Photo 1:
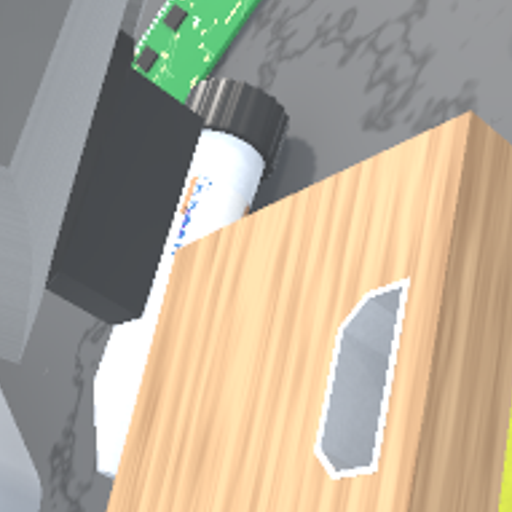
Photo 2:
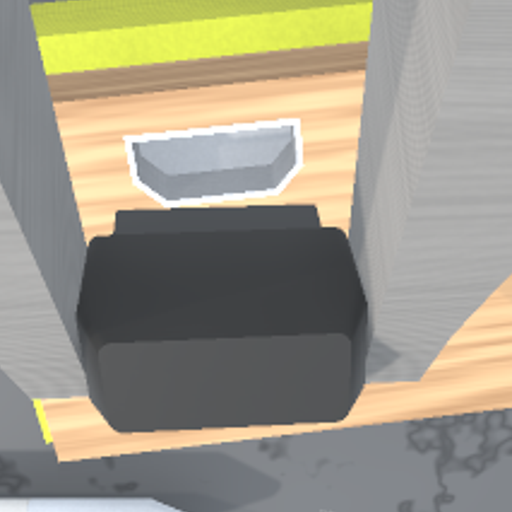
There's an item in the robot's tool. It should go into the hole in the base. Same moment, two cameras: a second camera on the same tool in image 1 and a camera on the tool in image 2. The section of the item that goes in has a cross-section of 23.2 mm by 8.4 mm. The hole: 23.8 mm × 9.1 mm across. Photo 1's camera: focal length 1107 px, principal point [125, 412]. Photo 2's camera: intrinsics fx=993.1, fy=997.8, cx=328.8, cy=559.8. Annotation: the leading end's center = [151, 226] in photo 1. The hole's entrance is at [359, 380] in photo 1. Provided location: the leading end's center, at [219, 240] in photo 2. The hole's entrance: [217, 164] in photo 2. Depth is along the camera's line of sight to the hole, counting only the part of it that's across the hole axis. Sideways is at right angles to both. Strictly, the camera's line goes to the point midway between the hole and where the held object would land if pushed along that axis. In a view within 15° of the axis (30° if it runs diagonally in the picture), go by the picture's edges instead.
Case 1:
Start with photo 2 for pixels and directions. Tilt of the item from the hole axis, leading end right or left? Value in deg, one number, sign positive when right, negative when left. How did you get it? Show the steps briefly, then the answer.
Leading end at [219, 240]
30 mm back along its center line: [227, 369]
If it were straight, that would be at [227, 369]
The difference has a component of 0.0 px right
At about 10.35 px/mm, that's 0.0 / 10.35 = 0.0 mm
Its rear end leans asin(0.0 / 30) = 0° that way
So: 0
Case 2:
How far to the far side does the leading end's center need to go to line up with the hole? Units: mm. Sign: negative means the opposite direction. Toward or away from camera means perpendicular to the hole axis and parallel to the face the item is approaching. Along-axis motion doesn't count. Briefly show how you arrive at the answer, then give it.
Photo 2: leading end at [219, 240], hole at [217, 164]
Photo 1: leading end at [151, 226], hole at [359, 380]
Let g be the gap along the axis, d the offset away from photo 2's camera, and s the offset to the right in photo 2
s ≈ -0.4 mm
In photo 2 it looks 8.4 mm out along the axis: 0.33 g + 0.94 d = 8.4
In photo 1 it looks 26.2 mm out along the axis: 0.79 g + 0.54 d - 0.3 s = 26.2
Solving: g = 35.4 mm, d = -3.5 mm
So: 3.5
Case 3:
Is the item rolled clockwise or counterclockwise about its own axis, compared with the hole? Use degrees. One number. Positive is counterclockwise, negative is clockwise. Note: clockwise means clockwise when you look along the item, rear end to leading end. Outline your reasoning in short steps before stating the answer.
Across its leading end, its midline runs from [120, 244] to [315, 237]
Matched to the hole, that would run from [122, 251] to [315, 229]
So it's rolled about 5° clockwise
So: -5
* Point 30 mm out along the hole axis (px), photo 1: [170, 263]
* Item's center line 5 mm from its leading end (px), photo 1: [113, 202]
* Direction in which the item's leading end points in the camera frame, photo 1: [0.78, 0.41, 0.48]
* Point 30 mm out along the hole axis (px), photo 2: [223, 250]
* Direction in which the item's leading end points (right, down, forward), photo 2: [-0.11, -0.65, 0.75]
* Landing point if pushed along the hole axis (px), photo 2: [212, 139]
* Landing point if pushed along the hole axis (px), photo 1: [382, 373]
